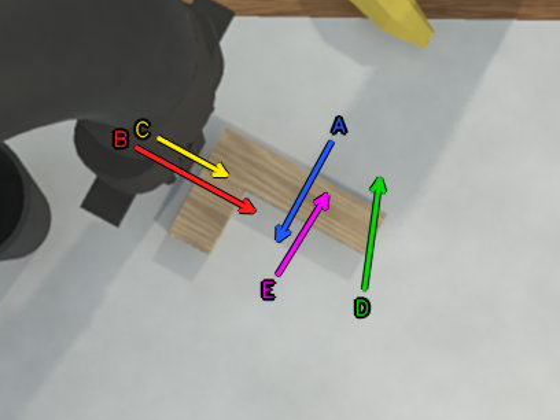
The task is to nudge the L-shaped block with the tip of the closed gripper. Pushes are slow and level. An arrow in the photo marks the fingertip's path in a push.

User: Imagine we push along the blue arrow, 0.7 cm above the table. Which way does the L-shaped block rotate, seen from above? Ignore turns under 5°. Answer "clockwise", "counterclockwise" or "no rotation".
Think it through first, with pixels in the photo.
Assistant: The push goes from (331, 142) to (278, 239).
In the photo, it goes mostly down.
The center of mass is at (269, 197).
The push's line passes right of the center of mass.
Pushing down, right of the center of mass, turns it clockwise.
Answer: clockwise
